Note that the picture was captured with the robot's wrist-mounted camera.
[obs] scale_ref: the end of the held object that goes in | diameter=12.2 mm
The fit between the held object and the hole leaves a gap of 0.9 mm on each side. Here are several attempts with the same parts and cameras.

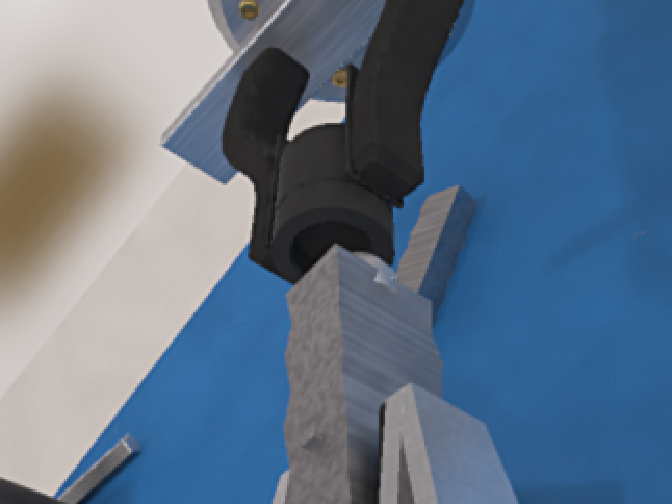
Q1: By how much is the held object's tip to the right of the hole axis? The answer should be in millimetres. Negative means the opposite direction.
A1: +4.0

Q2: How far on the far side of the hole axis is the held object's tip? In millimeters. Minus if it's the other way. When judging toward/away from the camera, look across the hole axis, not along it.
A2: -5.6
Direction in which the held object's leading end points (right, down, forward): [-0.06, -0.63, 0.77]
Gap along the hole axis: 10.4 mm

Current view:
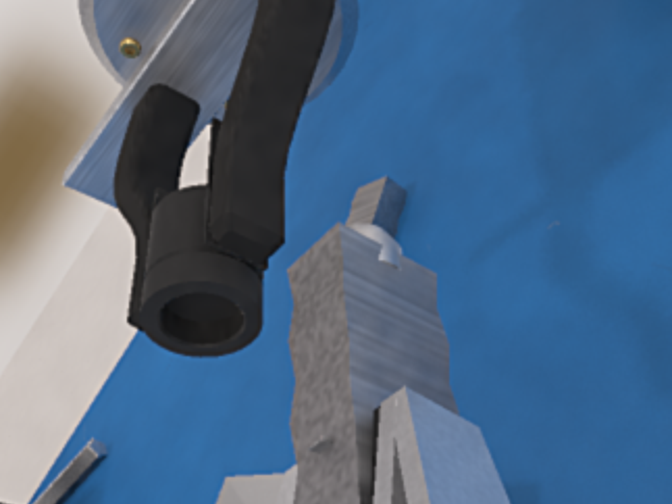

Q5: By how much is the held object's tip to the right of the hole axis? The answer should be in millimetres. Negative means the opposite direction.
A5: +25.0

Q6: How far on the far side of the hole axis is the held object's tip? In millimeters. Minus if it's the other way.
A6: -23.4
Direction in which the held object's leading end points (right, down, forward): [-0.07, -0.74, 0.67]
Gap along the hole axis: 4.7 mm

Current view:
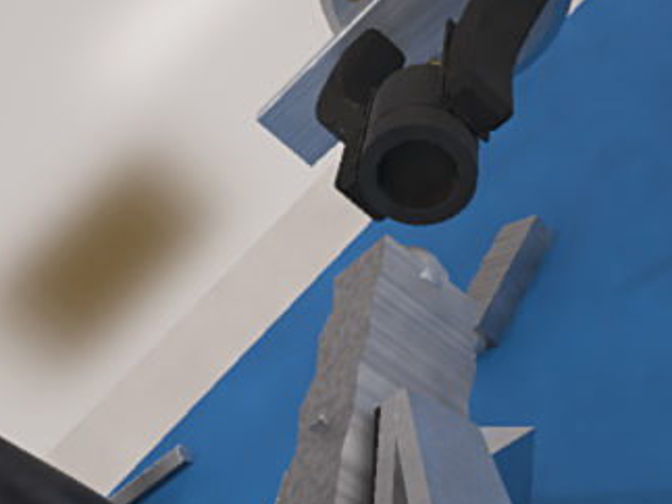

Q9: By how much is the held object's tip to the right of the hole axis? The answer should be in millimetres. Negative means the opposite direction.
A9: +0.9

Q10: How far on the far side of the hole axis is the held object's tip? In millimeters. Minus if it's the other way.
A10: +1.5
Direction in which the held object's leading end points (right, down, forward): [0.14, -0.63, 0.77]
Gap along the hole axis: 23.3 mm

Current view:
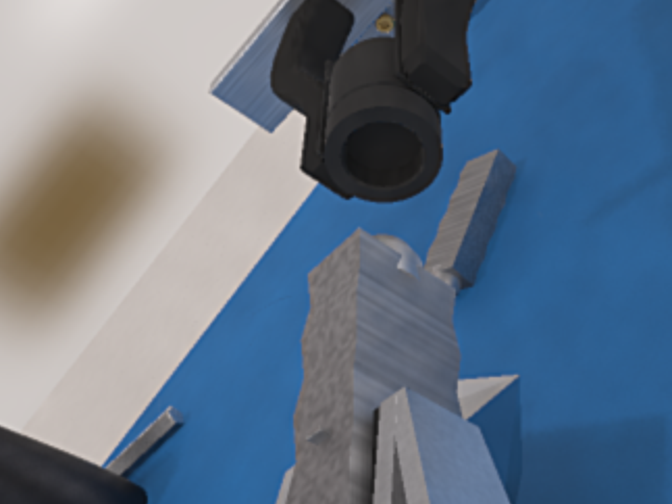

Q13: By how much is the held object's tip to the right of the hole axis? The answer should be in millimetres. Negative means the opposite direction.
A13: +0.1

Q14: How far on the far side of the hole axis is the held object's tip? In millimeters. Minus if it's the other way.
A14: -0.4
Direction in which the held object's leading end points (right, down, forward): [0.02, -0.69, 0.73]
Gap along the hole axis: 25.6 mm

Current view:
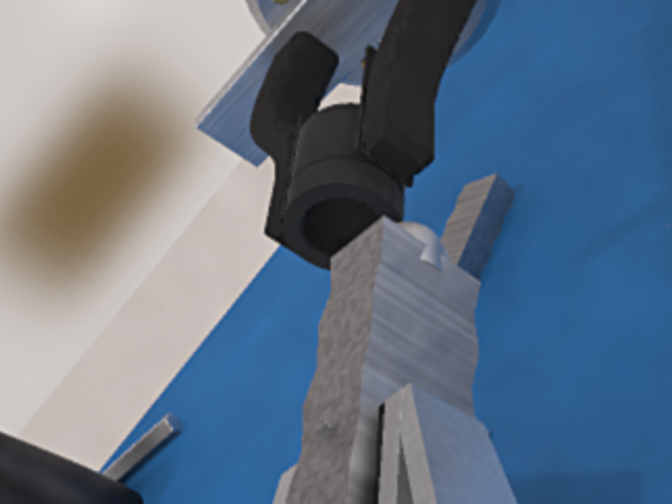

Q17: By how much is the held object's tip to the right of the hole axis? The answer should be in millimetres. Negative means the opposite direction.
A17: +10.6

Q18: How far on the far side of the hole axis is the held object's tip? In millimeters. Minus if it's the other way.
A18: -12.1
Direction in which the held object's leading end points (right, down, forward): [0.11, -0.72, 0.69]
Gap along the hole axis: 14.9 mm

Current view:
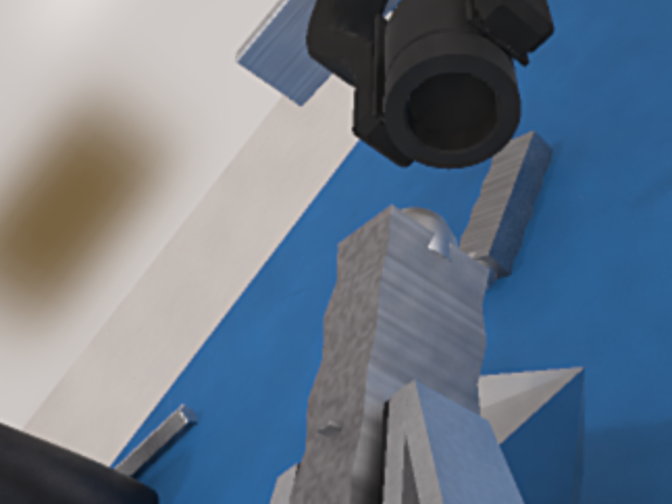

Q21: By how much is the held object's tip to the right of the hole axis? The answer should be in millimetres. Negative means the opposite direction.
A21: -6.2

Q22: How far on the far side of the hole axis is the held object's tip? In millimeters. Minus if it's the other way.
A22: +9.2
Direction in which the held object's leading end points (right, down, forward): [0.12, -0.77, 0.63]
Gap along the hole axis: 15.0 mm

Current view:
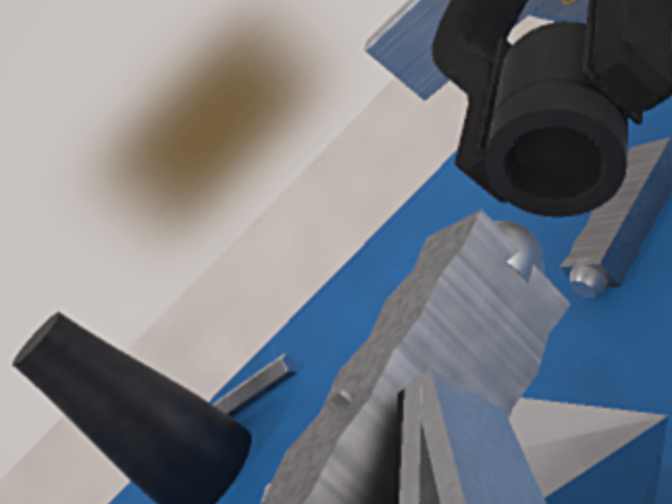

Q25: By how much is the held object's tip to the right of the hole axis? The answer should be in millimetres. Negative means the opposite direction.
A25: -4.5

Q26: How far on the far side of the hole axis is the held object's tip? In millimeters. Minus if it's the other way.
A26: +4.6
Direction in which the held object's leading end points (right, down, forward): [0.47, -0.67, 0.58]
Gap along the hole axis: 12.6 mm

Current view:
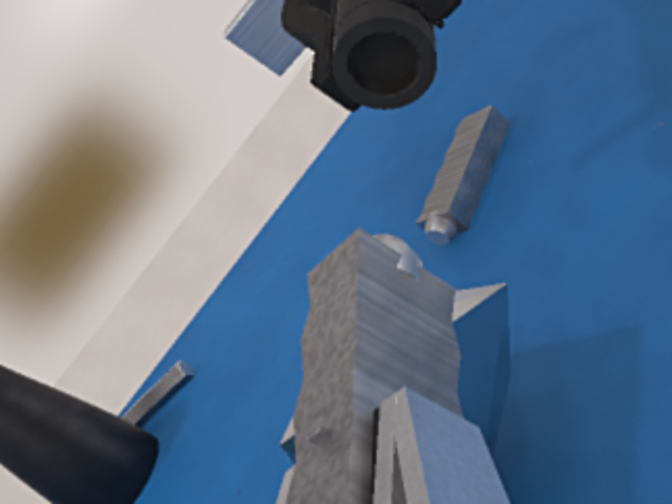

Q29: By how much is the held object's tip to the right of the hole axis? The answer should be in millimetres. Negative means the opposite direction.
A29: 0.0

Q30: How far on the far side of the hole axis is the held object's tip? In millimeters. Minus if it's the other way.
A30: 0.0
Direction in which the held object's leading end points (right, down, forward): [0.02, -0.69, 0.73]
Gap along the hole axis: 54.8 mm
